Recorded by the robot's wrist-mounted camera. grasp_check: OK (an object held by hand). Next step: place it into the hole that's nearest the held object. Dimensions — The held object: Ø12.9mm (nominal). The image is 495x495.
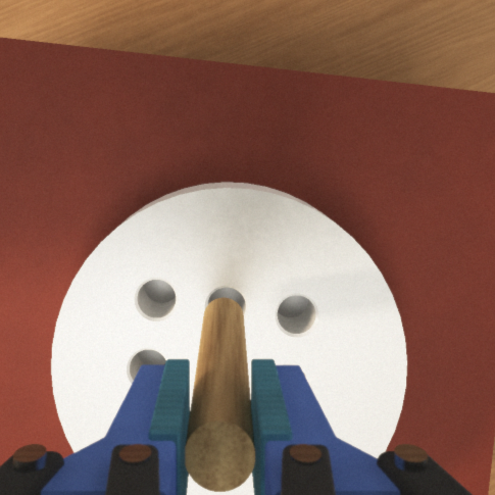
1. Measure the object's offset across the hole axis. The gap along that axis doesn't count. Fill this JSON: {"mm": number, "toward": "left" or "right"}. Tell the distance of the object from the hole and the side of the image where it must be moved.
{"mm": 1, "toward": "right"}
